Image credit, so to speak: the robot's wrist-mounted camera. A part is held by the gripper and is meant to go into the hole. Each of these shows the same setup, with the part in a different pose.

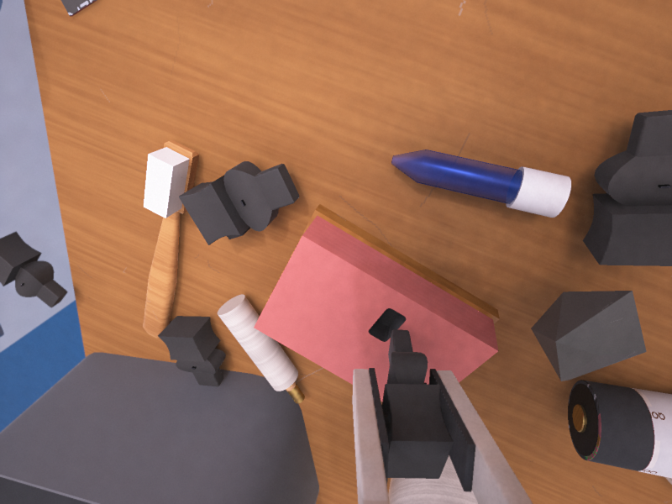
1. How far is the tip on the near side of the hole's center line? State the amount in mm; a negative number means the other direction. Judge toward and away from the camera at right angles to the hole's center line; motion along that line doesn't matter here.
-2.9
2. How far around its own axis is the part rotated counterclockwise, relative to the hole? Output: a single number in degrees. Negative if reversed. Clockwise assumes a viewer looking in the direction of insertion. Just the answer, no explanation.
+26.0

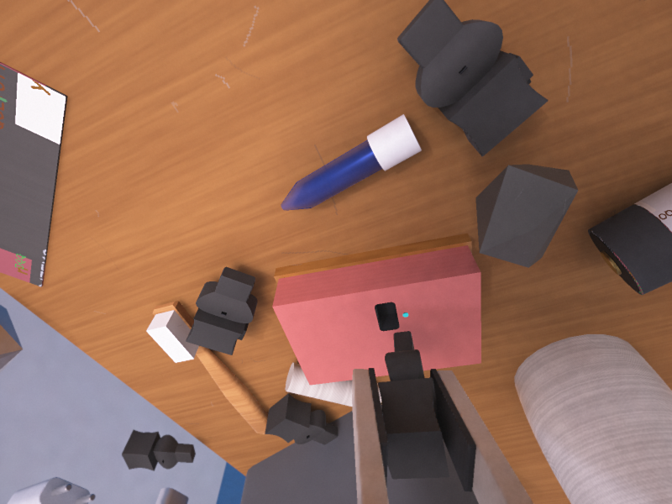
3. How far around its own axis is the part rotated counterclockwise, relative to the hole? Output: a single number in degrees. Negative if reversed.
+1.2

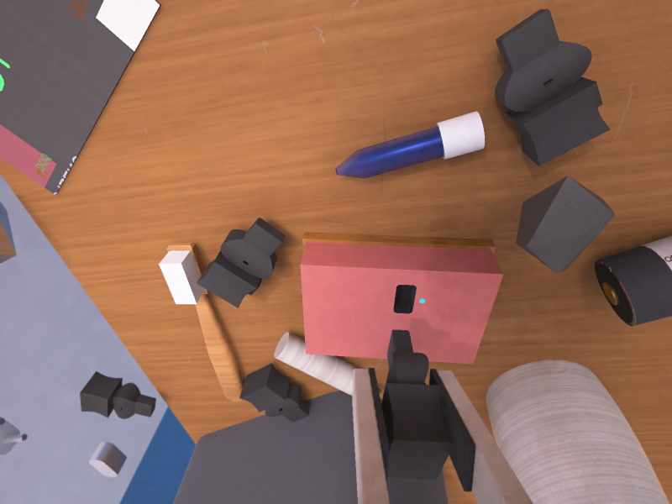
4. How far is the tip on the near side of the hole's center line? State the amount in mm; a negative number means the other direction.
+0.9
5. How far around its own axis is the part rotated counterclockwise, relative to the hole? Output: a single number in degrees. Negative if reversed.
-2.8

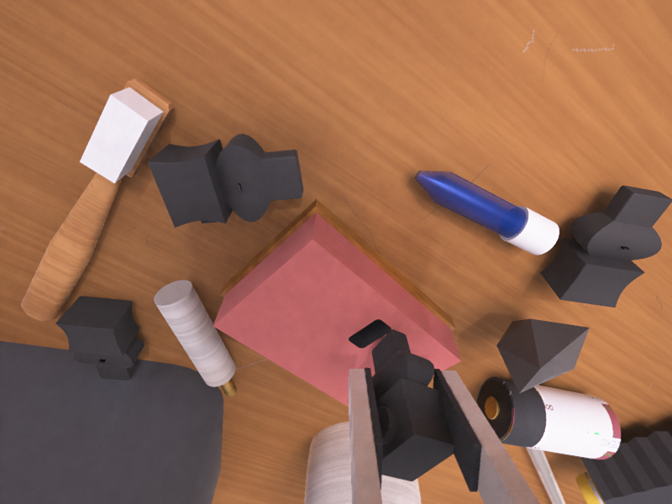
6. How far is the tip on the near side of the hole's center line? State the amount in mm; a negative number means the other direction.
-1.9
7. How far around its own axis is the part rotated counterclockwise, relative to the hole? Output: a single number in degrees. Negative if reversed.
+14.4

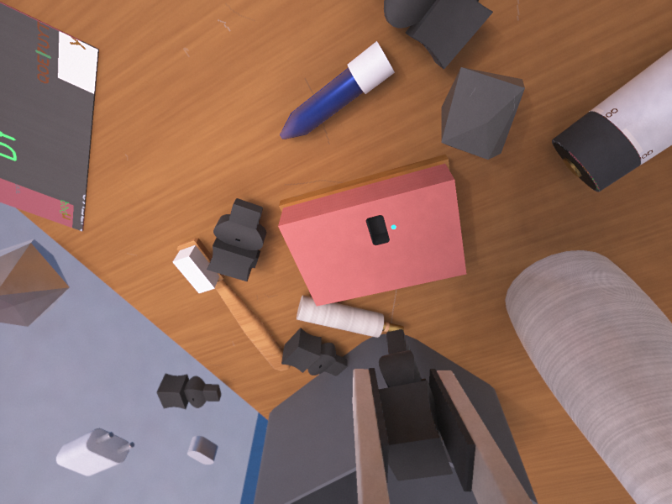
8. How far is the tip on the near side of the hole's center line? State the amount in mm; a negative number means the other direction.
-13.0
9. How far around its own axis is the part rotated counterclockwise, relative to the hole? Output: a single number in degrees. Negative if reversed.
+2.1

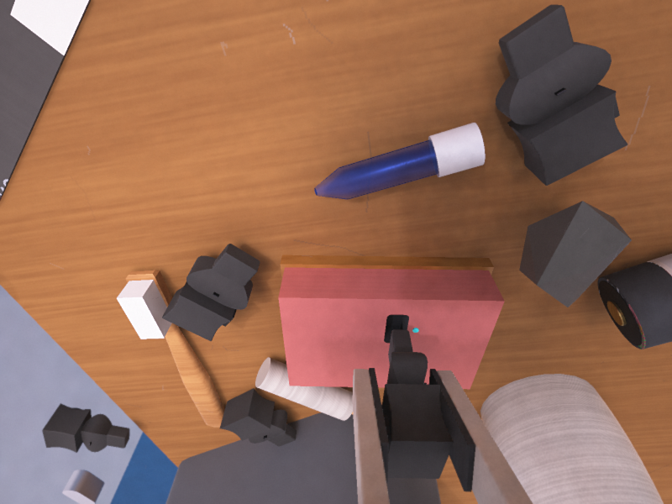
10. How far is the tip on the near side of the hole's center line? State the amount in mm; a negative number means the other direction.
0.0
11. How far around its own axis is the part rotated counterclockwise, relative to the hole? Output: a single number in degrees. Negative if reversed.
0.0

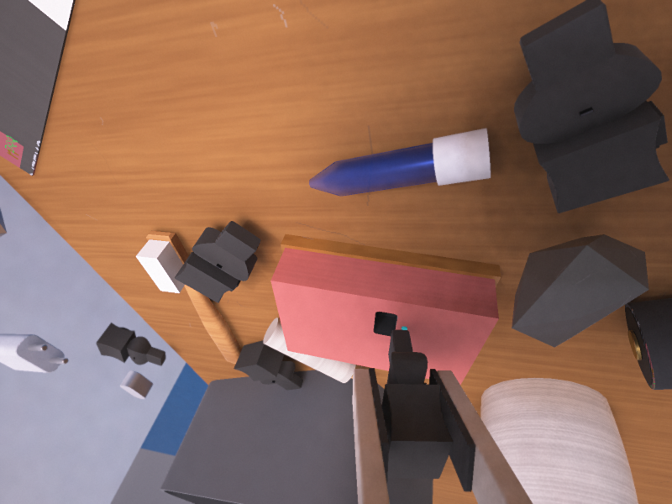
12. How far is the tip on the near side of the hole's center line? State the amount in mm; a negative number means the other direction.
-0.2
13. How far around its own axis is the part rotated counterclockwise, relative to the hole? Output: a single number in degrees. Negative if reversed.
0.0

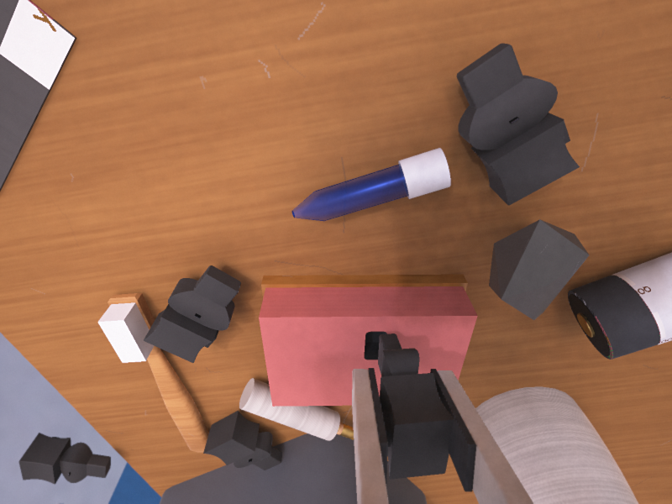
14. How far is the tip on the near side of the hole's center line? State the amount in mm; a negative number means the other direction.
+3.2
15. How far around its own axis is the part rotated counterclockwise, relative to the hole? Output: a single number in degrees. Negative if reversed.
0.0
